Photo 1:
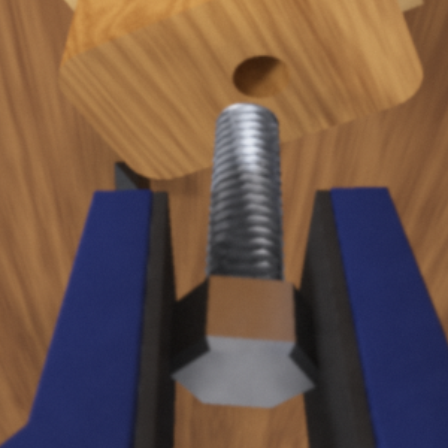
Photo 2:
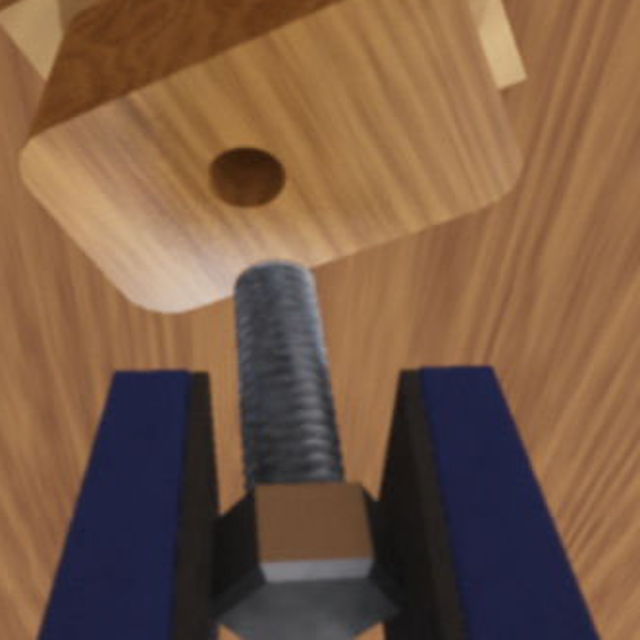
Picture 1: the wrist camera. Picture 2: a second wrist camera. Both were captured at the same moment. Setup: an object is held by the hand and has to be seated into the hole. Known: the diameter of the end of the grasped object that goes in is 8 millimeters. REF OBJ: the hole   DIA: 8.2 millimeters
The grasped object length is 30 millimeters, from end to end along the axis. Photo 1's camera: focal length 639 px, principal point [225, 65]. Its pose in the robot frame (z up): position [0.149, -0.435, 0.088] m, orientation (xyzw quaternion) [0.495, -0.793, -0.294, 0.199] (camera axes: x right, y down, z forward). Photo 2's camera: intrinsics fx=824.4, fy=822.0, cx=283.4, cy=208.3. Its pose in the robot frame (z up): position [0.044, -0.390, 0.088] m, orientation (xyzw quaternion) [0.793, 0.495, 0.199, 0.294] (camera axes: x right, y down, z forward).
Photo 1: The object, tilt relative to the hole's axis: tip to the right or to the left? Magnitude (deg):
3.6 degrees right

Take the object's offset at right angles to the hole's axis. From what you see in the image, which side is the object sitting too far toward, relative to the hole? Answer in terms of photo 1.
The left

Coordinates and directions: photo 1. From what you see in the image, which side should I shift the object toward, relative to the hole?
The right

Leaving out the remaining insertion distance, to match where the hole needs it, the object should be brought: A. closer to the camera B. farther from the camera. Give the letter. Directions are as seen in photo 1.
B
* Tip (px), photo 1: [247, 123]
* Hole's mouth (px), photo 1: [261, 77]
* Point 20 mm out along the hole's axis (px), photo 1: [272, 193]
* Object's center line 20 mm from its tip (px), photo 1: [244, 272]
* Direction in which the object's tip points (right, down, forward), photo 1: [0.04, -0.66, 0.75]
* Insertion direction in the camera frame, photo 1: [-0.02, -0.66, 0.75]
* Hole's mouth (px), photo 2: [246, 178]
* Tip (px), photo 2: [273, 285]
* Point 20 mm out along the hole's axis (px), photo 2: [243, 328]
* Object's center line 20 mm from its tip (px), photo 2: [294, 476]
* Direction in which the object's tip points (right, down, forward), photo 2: [-0.09, -0.66, 0.75]
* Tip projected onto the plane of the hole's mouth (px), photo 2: [272, 202]
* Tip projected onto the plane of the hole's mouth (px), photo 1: [243, 59]

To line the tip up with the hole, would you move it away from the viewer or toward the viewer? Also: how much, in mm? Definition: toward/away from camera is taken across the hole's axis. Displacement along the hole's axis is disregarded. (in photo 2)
3 mm toward

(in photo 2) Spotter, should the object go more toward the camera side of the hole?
Yes

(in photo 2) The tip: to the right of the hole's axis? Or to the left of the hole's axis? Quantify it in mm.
3 mm right
